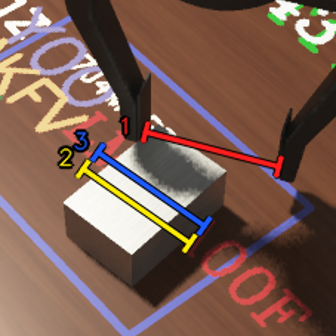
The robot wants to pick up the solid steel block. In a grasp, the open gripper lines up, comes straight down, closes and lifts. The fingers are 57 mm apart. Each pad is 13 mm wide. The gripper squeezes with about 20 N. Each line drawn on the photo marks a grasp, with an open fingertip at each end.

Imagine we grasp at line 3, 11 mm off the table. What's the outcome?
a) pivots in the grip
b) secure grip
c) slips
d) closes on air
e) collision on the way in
b
